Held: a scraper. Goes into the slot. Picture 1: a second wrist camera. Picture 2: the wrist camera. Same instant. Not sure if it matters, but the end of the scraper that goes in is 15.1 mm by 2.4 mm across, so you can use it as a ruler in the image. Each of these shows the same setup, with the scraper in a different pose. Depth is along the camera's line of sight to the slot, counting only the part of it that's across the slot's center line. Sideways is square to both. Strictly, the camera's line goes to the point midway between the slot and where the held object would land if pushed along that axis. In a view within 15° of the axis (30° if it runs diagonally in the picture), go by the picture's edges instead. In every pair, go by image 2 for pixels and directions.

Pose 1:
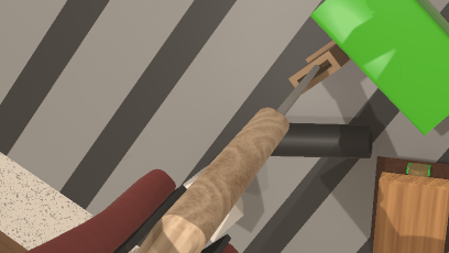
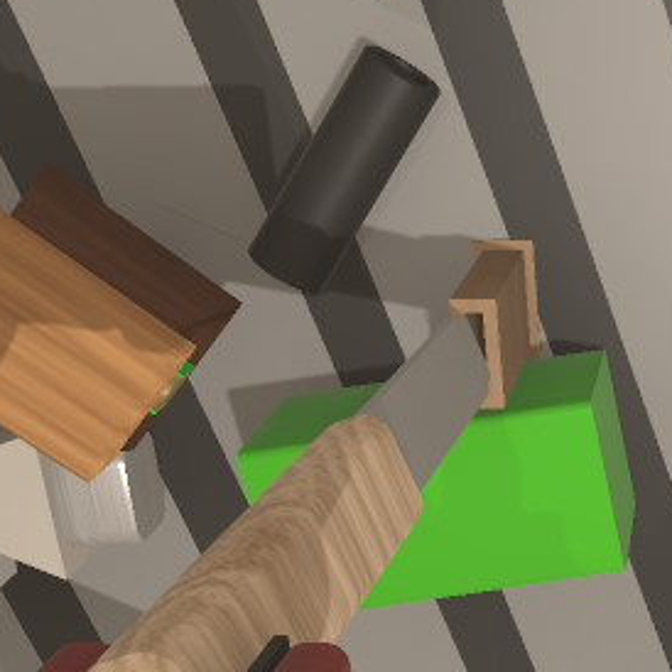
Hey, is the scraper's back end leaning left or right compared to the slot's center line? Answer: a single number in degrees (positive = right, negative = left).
-3.4

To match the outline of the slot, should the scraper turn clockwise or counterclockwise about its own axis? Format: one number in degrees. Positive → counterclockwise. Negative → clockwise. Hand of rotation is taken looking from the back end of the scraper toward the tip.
-18.5

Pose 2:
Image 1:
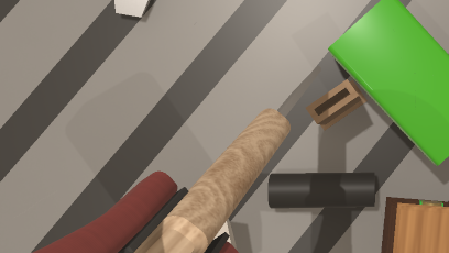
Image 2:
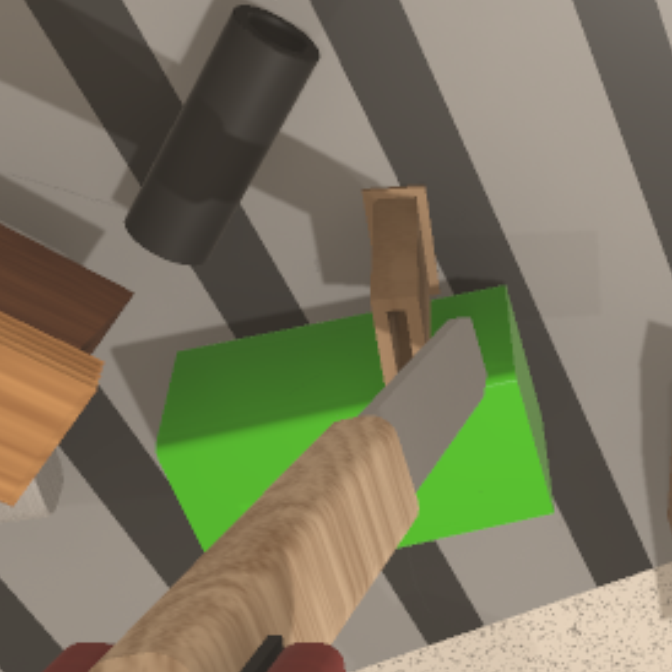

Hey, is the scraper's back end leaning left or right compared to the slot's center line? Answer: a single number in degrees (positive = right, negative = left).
-14.1

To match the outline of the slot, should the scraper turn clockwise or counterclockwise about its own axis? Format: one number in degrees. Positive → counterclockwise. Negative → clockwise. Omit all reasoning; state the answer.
-10.9

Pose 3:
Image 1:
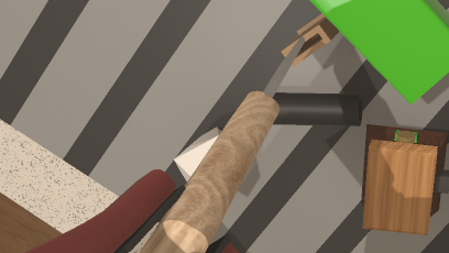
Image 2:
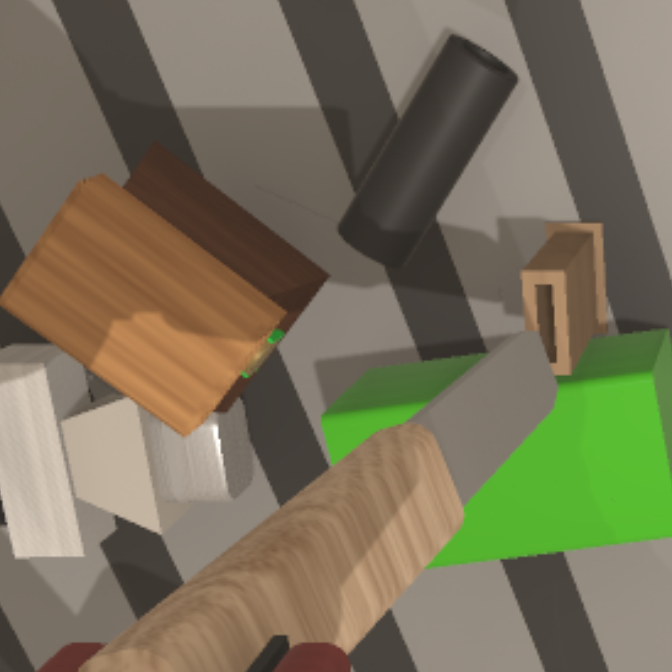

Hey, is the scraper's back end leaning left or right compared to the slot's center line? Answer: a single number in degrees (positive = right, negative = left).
-5.7

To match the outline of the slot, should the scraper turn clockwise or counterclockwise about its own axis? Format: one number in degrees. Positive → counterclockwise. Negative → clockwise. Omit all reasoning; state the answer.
-17.0

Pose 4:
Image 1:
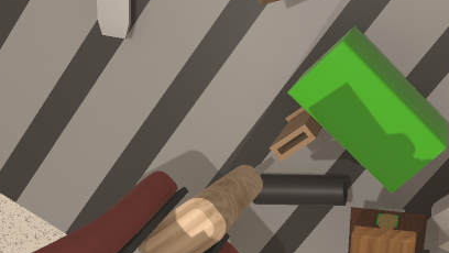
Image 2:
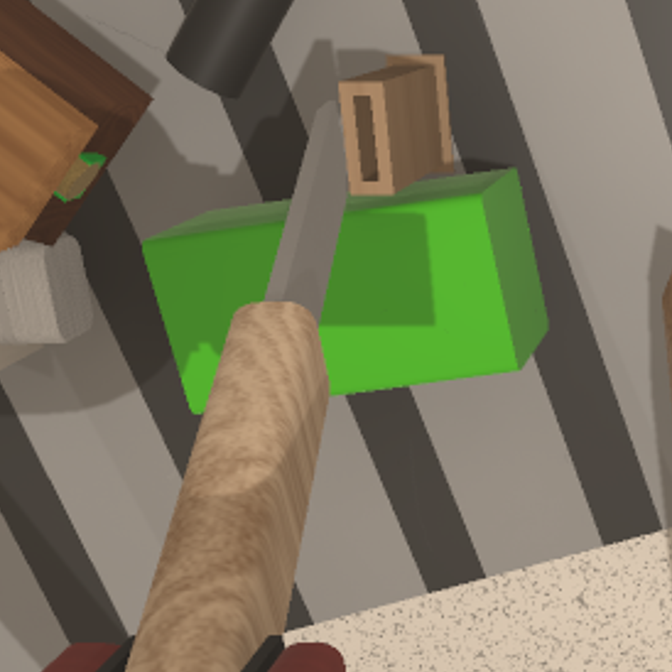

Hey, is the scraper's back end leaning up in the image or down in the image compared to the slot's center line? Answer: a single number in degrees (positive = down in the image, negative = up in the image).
+20.7

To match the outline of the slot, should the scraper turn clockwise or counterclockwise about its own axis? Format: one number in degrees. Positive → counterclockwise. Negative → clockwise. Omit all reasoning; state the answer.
+0.5

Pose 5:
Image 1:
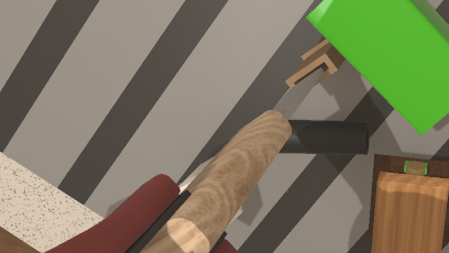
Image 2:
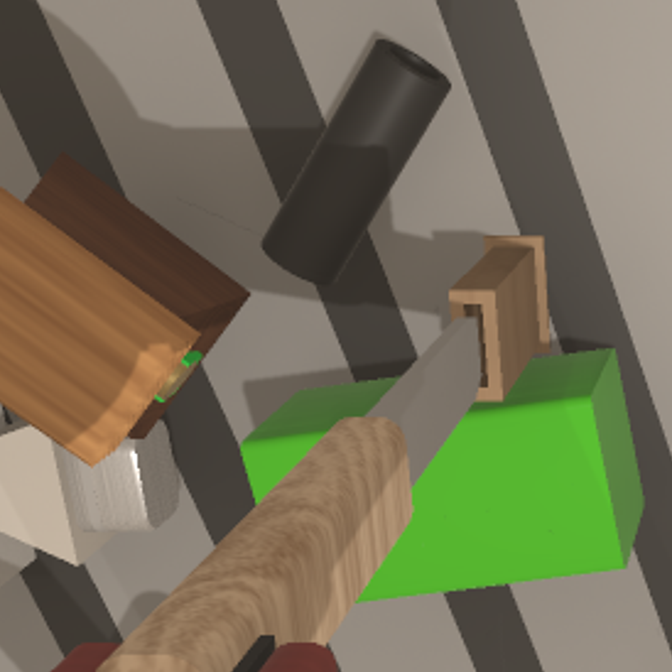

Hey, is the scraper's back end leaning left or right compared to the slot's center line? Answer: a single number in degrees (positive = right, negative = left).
0.0

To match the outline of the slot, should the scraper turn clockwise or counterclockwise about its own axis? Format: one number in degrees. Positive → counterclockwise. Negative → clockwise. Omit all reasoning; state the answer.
0.0
